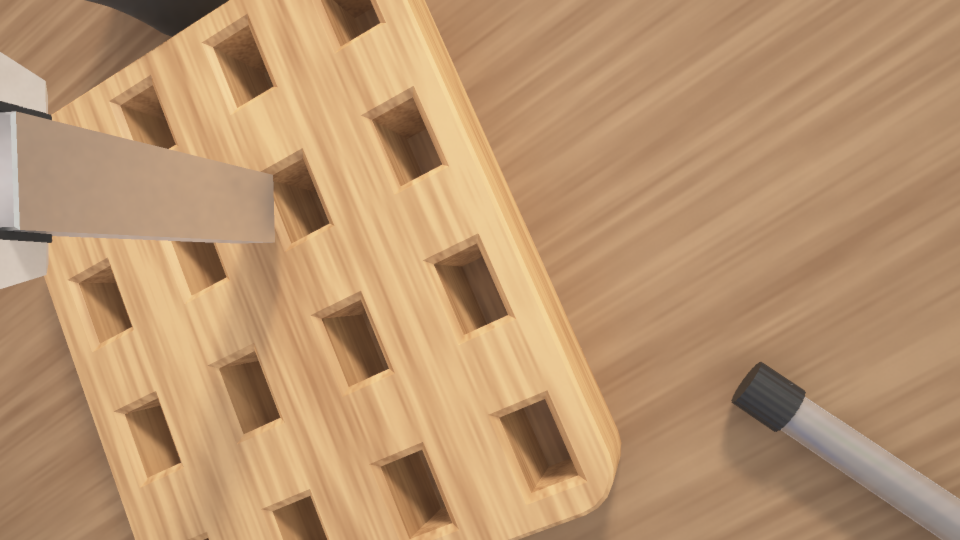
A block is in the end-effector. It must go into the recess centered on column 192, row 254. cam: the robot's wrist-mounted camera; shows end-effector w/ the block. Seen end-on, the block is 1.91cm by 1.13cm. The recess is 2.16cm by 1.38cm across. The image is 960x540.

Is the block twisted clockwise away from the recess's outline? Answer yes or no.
Yes

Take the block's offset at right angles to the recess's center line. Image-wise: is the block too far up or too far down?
Too far up

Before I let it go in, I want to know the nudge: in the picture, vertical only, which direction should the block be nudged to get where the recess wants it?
Down

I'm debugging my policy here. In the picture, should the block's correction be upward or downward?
Downward

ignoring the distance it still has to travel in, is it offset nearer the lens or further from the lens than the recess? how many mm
nearer the lens, 26.7 mm

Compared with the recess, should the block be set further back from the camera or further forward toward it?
Further back

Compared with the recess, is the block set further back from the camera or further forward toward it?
Further forward

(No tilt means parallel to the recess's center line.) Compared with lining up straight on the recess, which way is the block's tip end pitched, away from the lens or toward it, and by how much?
Away from the lens, 5°
